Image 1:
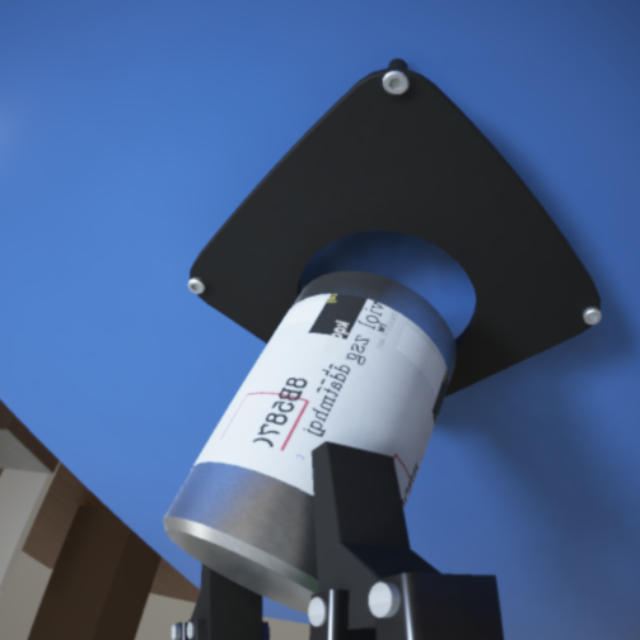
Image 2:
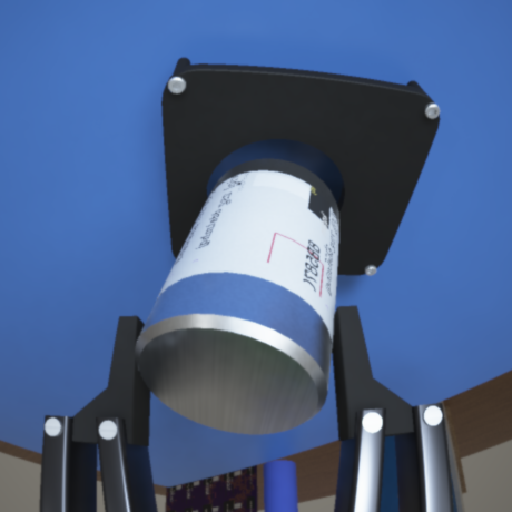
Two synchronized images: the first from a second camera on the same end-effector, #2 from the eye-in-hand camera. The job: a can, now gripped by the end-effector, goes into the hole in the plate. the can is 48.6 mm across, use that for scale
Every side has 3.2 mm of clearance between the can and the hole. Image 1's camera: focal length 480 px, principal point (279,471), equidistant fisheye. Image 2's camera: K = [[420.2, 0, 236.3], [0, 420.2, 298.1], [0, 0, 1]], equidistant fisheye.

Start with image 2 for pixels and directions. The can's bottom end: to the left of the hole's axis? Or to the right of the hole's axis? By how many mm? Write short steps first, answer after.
Leading end at (273,215), hole at (276,199)
Gap along the axis ≈ 11.5 mm
Pushed straight in, it lands at (271,196)
Its miss has a component of 3.9 px to the left
Scale that way ≈ 2.55 px/mm
Offset = 3.9 / 2.55 = 1.5 mm
Answer: Left, 1.5 mm

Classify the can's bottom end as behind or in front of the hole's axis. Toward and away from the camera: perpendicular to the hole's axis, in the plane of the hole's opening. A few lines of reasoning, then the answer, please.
Image 2: leading end at (273,215), hole at (276,199)
Image 1: leading end at (375,333), hole at (386,308)
Let g be the gap along the axis, d the offset away from image 2's camera, and s the offset to the right in image 2
s ≈ -1.5 mm
In image 2 it looks 6.0 mm out along the axis: 0.63 g + 0.78 d + 0.01 s = 6.0
In image 1 it looks -2.1 mm across the axis (right is positive): 0.87 d + 0.5 s = -2.1
Solving: g = 11.5 mm, d = -1.6 mm
Answer: In front

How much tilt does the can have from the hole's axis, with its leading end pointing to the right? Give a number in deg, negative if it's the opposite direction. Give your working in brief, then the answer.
Leading end at (273,215)
50 mm back along its center line: (247,311)
If it were straight, that would be at (283,328)
The difference has a component of 33.5 px to the left
At about 3.48 px/mm, that's 33.5 / 3.48 = 9.6 mm
Its back end leans asin(9.6 / 50) = 11° that way, so its leading end points to the right
Answer: 11

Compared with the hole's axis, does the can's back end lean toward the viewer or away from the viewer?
Toward
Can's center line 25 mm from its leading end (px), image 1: (344,399)
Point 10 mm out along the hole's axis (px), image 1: (383,329)
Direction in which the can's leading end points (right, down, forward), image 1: [0.43, -0.83, 0.35]
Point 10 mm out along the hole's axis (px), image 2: (277,215)
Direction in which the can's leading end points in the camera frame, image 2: [0.21, -0.69, 0.69]
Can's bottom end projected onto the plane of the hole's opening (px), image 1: (379,308)
